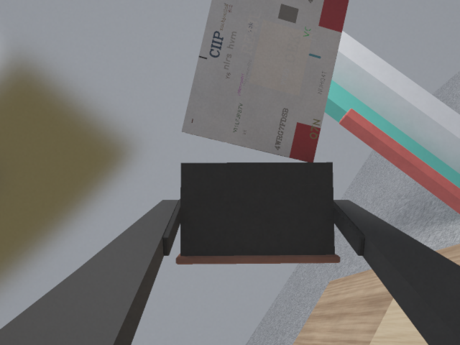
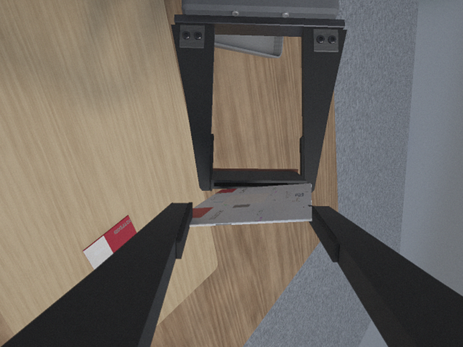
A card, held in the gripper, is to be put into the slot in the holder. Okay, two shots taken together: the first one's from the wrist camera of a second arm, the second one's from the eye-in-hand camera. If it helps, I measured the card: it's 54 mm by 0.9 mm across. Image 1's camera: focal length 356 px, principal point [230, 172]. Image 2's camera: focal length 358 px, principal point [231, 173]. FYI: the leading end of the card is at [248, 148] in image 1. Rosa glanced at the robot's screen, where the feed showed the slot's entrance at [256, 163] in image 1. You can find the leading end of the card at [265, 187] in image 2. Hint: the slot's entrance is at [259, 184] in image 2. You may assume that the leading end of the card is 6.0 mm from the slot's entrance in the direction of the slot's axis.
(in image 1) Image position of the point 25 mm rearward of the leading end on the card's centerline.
[262, 86]

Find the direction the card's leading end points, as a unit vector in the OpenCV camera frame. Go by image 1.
[-0.22, 0.98, -0.02]

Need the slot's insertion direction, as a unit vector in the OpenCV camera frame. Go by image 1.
[0.01, 1.00, -0.07]

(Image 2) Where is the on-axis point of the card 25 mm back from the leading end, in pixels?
[259, 194]

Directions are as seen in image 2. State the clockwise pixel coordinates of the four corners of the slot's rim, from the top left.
[213, 182], [304, 183], [304, 187], [213, 186]

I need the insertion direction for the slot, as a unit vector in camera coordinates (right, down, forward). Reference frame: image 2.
[-0.01, -0.17, 0.99]

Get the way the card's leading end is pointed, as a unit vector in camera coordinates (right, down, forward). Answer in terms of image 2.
[0.21, -0.12, 0.97]

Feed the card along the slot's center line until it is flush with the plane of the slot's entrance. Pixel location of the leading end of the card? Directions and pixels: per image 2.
[264, 185]

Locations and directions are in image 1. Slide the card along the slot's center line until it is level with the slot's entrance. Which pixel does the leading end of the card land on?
[248, 163]

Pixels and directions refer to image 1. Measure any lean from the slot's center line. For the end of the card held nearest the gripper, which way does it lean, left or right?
right

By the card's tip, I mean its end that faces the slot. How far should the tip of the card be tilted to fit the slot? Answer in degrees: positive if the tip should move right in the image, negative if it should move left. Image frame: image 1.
+13.1°

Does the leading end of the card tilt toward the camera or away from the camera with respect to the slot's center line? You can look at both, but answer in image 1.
Away

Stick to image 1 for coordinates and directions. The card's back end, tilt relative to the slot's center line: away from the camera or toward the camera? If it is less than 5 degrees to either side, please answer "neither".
neither

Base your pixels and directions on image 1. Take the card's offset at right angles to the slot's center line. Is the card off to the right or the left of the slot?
It's off to the left.

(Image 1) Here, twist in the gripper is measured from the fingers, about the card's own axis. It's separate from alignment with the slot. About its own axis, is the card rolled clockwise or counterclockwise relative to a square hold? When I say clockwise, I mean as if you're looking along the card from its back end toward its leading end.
Counterclockwise

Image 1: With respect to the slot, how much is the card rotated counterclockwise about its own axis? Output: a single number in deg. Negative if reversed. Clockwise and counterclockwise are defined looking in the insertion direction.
6.9

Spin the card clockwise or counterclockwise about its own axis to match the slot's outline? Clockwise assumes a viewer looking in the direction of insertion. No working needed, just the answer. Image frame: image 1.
Clockwise

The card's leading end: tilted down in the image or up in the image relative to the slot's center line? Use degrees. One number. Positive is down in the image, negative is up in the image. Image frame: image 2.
2.7

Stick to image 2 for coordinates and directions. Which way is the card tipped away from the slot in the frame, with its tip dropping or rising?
dropping
